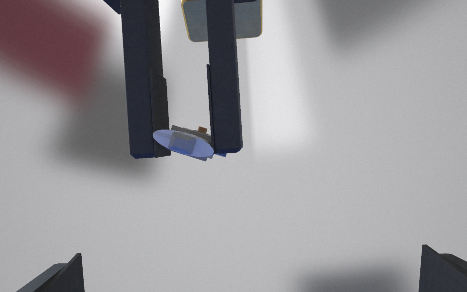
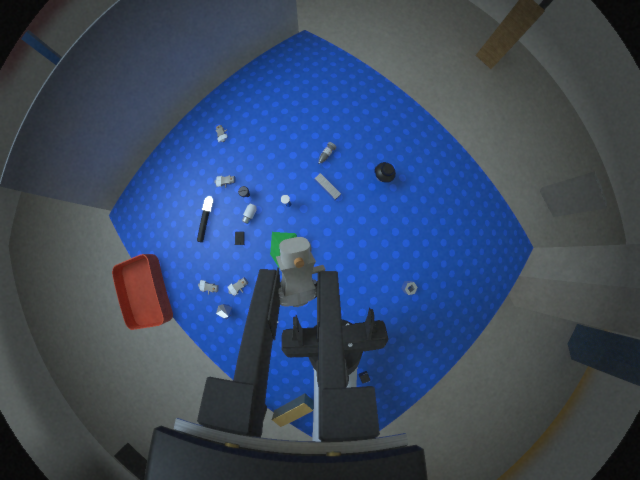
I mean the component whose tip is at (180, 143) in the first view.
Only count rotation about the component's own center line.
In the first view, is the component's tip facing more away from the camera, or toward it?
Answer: toward
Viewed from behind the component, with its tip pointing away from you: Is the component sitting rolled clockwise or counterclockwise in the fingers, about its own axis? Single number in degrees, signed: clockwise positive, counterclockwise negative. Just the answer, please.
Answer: -21
